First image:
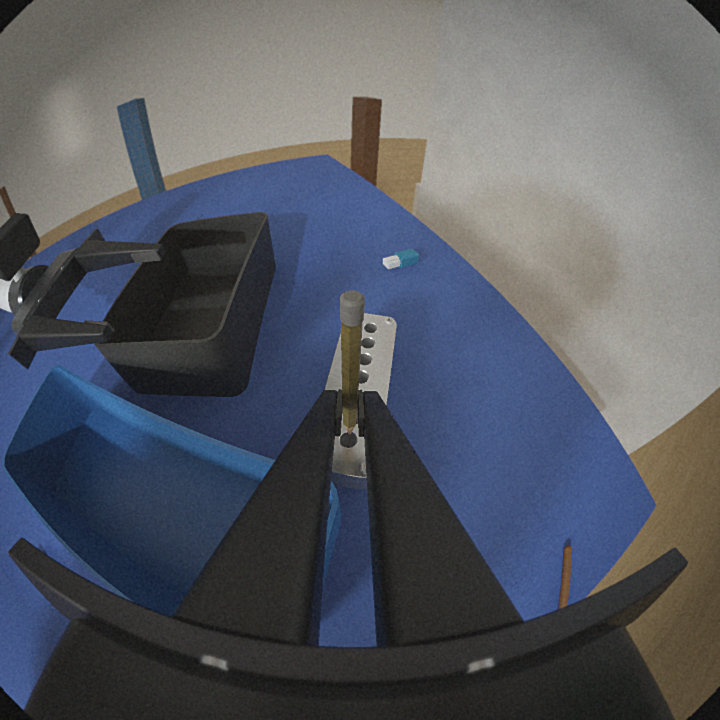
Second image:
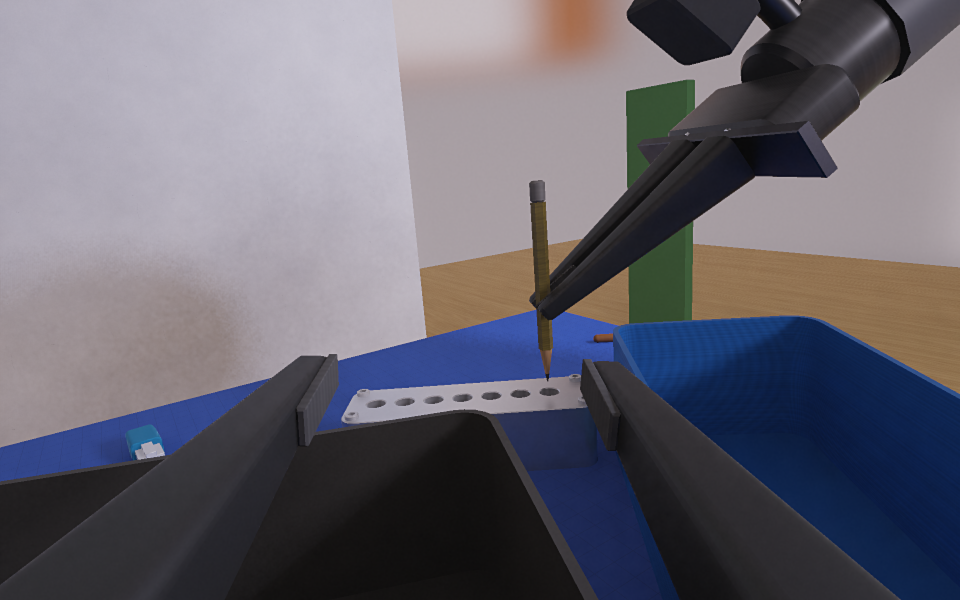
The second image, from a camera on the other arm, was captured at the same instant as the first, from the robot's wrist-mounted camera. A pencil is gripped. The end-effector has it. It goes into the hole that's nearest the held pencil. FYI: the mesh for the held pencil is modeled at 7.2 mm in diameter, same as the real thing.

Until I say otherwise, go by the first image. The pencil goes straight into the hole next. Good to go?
Yes. It's lined up and straight, so slide it straight in.
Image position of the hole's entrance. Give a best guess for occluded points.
(348, 439)
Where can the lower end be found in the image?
(349, 435)
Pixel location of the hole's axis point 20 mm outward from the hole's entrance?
(348, 424)
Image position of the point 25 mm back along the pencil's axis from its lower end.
(350, 414)
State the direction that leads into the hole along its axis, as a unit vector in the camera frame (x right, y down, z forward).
[-0.04, 0.60, 0.80]
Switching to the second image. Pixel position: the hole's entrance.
(549, 391)
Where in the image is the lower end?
(547, 381)
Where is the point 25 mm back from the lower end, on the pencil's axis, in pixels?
(545, 332)
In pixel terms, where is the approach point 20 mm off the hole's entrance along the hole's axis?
(547, 353)
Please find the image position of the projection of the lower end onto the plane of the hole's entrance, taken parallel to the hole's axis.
(548, 391)
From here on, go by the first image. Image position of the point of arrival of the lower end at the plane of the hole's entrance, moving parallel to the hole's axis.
(349, 438)
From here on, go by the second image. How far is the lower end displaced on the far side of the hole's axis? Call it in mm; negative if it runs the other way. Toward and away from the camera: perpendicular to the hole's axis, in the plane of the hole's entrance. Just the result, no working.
0.7
